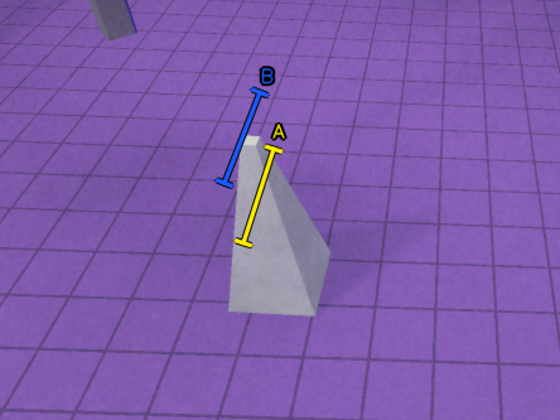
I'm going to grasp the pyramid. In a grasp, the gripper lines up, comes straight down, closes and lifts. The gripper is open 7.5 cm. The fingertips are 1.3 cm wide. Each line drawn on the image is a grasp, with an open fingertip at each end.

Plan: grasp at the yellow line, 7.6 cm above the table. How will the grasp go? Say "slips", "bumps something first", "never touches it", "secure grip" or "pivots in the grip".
secure grip
